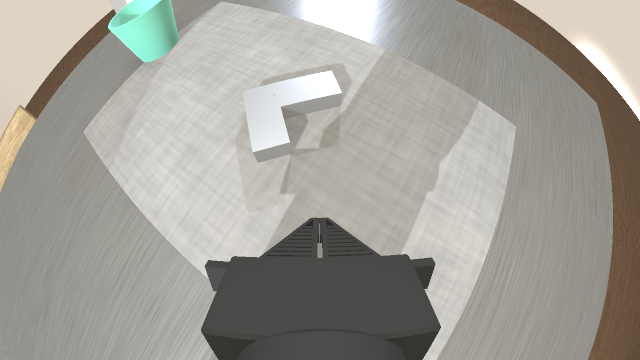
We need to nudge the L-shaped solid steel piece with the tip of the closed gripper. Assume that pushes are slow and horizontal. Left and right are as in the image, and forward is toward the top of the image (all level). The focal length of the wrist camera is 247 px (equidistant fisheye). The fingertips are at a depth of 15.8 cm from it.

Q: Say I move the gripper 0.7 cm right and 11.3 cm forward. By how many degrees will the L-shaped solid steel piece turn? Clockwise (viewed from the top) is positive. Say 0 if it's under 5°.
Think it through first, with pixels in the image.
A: The push goes from [319, 222] to [327, 87].
In the image, it goes mostly up.
The center of mass is at [285, 108].
The push's line passes right of the center of mass.
Pushing up, right of the center of mass, turns it counterclockwise.
Answer: -22

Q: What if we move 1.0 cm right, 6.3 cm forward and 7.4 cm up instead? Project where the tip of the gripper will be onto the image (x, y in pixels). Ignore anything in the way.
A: [338, 62]

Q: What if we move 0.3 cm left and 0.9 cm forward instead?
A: [314, 208]

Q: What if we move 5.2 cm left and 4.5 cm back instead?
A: [237, 288]
